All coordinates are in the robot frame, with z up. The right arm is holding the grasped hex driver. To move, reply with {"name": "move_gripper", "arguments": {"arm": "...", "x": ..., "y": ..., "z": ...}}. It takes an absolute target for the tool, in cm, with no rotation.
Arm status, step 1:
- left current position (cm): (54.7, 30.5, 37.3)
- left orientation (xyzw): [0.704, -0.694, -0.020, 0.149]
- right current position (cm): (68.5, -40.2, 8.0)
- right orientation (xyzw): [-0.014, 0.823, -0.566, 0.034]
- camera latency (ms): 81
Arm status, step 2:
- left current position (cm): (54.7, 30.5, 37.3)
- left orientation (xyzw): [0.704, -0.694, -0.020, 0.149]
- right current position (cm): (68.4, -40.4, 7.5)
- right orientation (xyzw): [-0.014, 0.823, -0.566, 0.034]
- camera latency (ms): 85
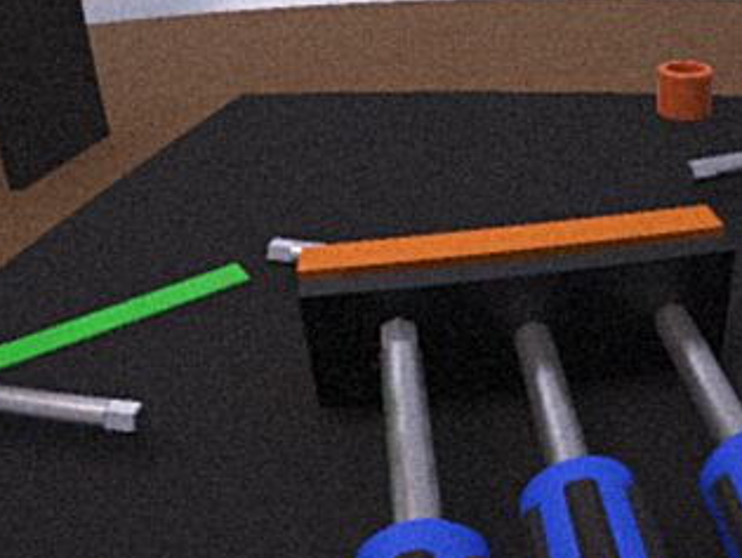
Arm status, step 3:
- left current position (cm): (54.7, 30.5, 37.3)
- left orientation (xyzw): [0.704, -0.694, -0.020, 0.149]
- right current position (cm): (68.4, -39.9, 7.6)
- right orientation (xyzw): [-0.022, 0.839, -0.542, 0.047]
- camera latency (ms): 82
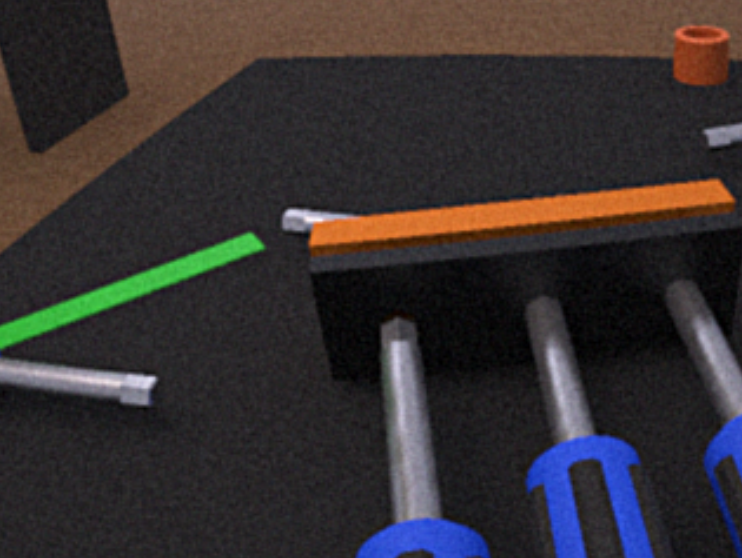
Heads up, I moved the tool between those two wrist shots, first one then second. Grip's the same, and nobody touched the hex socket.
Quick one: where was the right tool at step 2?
(68.4, -40.4, 7.5)
